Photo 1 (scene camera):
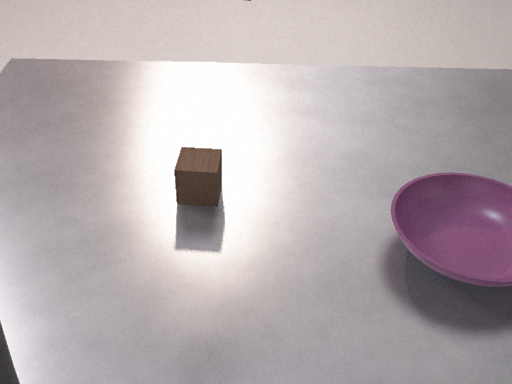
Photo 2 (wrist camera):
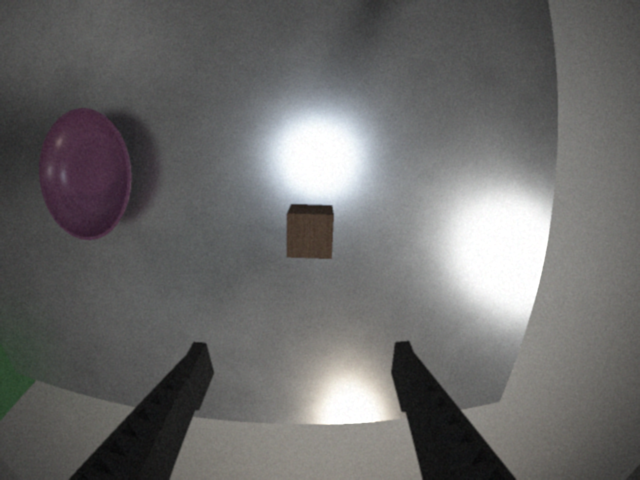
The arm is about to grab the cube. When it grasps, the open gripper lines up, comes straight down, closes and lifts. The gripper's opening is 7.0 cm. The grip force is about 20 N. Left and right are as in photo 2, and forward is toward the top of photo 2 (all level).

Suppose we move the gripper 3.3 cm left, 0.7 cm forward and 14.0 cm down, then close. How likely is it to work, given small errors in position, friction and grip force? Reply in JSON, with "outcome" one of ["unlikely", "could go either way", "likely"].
{"outcome": "unlikely"}

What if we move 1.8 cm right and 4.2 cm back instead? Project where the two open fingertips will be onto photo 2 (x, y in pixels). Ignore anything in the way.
(265, 427) and (417, 422)

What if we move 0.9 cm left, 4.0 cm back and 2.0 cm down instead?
(220, 391) and (358, 393)
